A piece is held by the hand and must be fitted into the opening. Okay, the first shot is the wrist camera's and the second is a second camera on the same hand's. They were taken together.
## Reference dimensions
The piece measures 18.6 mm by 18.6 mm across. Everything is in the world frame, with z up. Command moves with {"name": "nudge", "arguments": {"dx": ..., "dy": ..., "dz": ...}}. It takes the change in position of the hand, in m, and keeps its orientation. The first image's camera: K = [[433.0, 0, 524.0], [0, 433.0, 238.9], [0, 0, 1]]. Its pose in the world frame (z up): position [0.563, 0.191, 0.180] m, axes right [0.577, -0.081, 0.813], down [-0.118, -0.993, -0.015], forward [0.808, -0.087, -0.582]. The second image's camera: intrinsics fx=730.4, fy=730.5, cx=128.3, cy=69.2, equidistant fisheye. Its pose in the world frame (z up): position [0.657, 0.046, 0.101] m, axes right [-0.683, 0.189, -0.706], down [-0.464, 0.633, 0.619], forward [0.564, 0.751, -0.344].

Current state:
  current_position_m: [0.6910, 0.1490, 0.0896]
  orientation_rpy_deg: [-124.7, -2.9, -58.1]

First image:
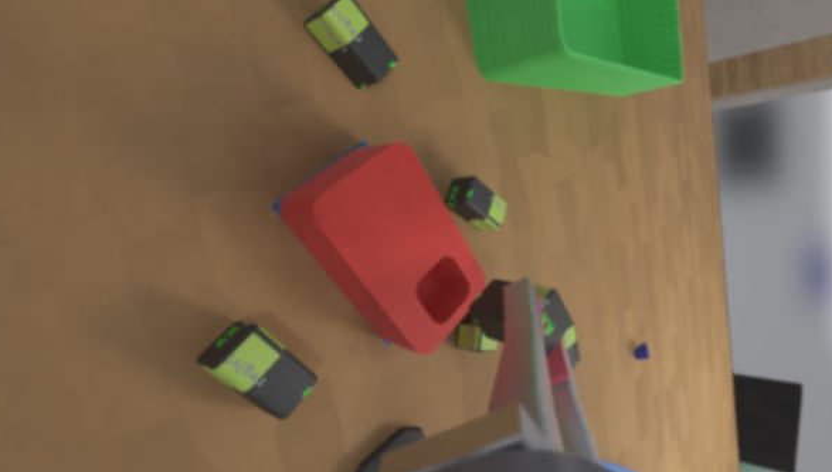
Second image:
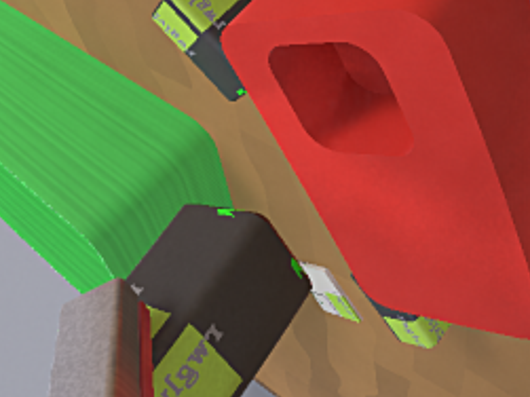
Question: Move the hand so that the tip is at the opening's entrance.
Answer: {"name": "nudge", "arguments": {"dx": 0.0070, "dy": 0.0041, "dz": -0.0329}}
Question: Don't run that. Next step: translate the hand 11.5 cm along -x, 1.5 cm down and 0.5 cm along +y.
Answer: {"name": "nudge", "arguments": {"dx": -0.1150, "dy": 0.0050, "dz": -0.0150}}
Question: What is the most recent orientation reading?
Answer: [-124.7, -2.9, -58.1]
